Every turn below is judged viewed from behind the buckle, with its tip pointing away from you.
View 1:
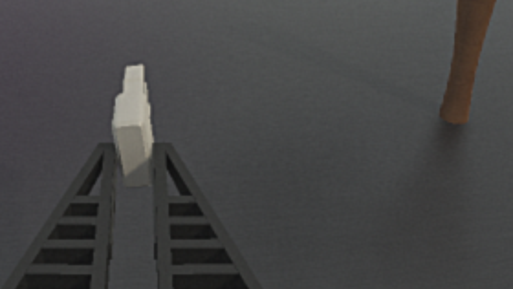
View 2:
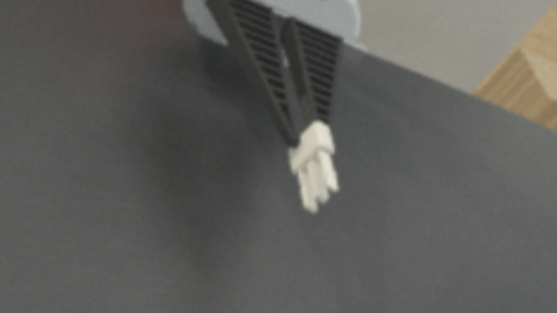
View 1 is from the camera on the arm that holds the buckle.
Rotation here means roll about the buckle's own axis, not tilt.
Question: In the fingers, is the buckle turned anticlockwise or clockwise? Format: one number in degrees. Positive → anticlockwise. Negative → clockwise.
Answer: 7.8
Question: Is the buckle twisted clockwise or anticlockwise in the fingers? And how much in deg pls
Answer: anticlockwise, 7.8°
